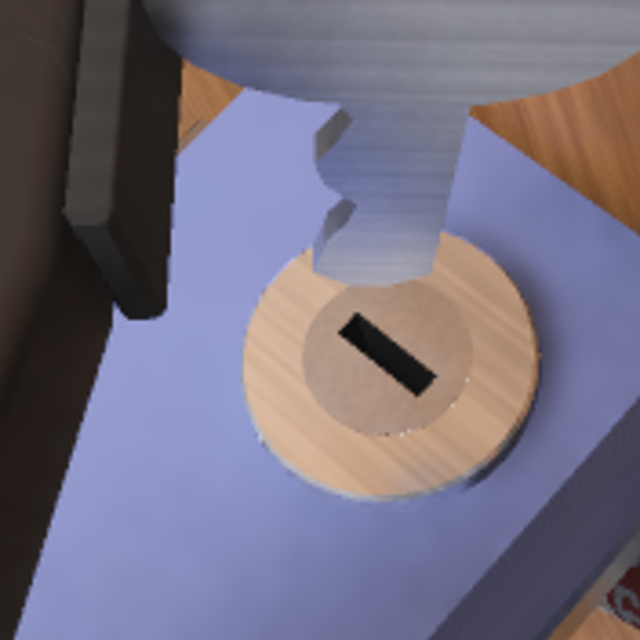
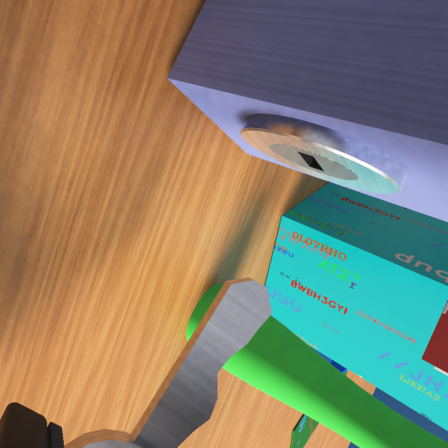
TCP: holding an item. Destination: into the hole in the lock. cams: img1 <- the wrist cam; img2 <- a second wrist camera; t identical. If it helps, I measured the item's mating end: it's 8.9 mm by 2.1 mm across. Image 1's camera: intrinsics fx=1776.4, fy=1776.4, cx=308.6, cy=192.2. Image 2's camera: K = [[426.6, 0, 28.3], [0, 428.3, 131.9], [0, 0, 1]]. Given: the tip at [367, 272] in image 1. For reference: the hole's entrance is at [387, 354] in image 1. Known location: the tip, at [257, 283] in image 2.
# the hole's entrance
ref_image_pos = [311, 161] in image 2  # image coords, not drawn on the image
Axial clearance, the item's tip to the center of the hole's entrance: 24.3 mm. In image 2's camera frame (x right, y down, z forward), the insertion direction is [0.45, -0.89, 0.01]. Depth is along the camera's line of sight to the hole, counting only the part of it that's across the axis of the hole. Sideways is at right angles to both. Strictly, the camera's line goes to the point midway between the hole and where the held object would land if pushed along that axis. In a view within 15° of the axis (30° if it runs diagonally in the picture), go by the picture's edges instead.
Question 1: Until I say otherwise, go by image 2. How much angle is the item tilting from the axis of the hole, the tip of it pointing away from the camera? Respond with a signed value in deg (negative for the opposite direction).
10
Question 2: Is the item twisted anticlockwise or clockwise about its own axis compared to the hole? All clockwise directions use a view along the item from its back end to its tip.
Anticlockwise
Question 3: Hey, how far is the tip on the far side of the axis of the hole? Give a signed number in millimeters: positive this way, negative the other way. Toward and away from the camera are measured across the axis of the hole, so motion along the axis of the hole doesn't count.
-3.6
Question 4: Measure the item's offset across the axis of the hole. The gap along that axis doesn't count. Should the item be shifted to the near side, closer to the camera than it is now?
No
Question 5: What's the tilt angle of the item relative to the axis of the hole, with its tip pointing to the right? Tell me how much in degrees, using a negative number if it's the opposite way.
4
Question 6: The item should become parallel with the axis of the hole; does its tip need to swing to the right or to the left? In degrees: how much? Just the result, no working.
Left, 4°
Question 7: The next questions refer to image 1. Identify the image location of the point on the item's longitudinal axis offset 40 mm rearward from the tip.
[399, 30]
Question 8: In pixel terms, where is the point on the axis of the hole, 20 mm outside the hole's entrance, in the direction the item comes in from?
[360, 255]
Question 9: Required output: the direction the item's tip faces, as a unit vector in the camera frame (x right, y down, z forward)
[-0.01, 0.36, 0.93]
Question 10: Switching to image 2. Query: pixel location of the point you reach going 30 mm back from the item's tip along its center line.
[165, 433]
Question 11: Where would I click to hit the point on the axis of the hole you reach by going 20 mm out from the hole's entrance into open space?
[263, 258]
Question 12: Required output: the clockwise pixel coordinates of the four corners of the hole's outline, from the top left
[297, 151], [313, 156], [324, 171], [309, 166]
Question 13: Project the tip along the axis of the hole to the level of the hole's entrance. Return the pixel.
[319, 159]
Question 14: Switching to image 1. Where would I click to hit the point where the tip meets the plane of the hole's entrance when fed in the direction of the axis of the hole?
[399, 392]
